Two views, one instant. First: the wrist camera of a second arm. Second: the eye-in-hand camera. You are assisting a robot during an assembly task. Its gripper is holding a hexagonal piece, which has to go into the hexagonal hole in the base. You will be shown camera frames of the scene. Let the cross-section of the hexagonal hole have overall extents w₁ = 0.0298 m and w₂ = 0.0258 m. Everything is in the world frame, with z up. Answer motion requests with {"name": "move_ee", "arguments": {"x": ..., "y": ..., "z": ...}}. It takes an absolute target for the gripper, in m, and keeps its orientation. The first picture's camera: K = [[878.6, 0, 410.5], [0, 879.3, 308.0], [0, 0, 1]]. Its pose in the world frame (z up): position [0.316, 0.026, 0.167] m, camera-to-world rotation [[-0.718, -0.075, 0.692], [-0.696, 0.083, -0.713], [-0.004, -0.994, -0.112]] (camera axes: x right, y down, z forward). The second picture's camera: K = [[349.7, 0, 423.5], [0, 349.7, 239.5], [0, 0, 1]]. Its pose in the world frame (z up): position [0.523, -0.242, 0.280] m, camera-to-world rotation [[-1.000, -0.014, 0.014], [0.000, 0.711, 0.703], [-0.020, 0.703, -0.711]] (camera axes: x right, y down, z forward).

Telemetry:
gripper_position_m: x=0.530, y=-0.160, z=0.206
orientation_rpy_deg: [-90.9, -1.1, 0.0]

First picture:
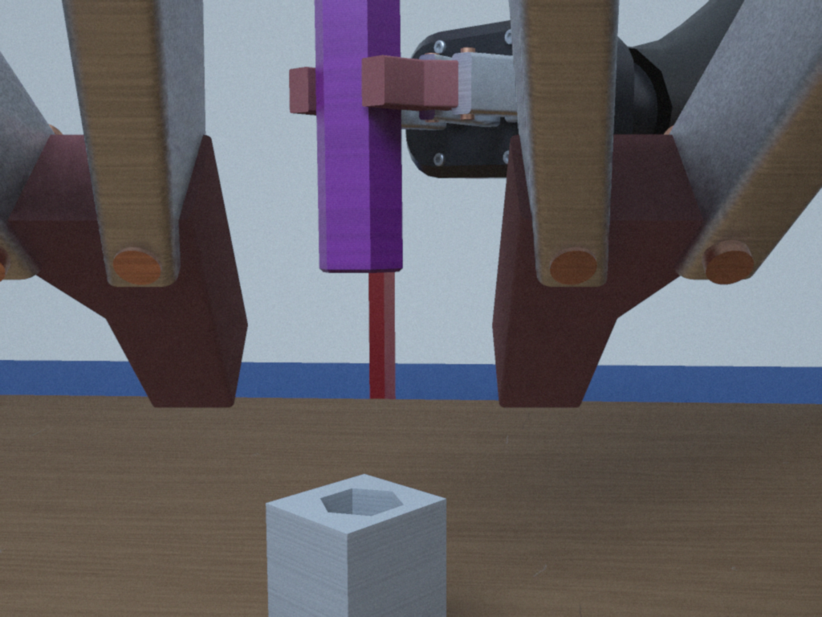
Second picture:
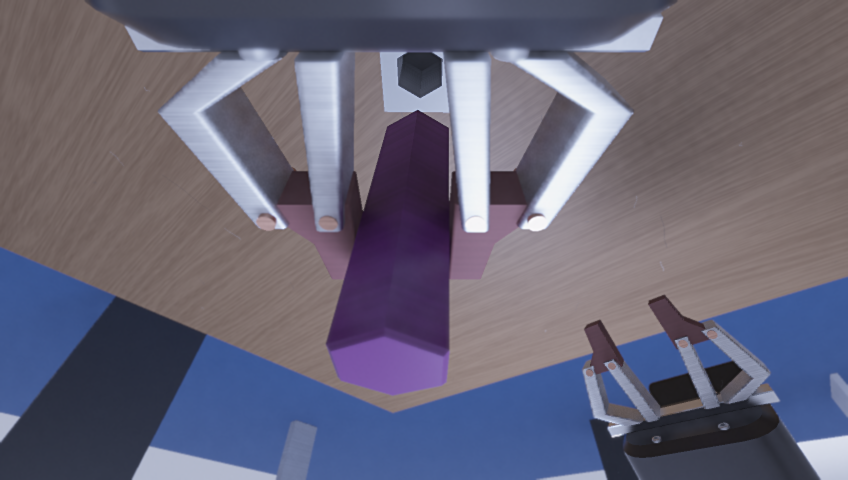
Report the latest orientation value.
[-90.9, -1.1, 0.0]

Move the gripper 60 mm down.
{"name": "move_ee", "arguments": {"x": 0.530, "y": -0.160, "z": 0.146}}

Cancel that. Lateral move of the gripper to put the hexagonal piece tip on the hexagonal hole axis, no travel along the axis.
{"name": "move_ee", "arguments": {"x": 0.532, "y": -0.161, "z": 0.206}}
